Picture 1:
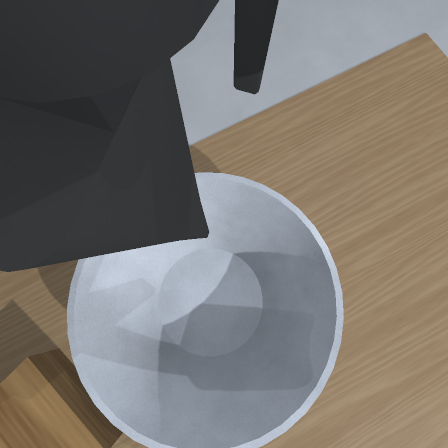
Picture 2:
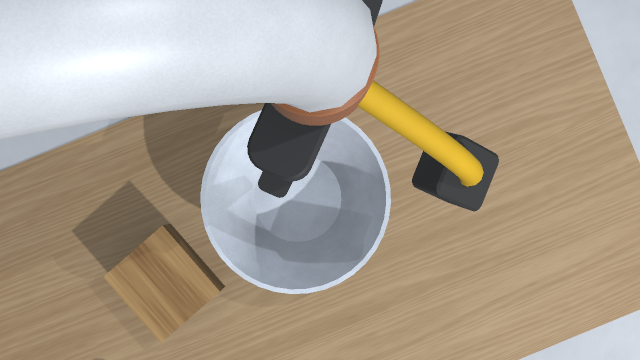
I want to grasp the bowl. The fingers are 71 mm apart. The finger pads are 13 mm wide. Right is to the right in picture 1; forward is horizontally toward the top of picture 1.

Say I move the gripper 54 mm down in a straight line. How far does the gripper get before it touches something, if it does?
All the way
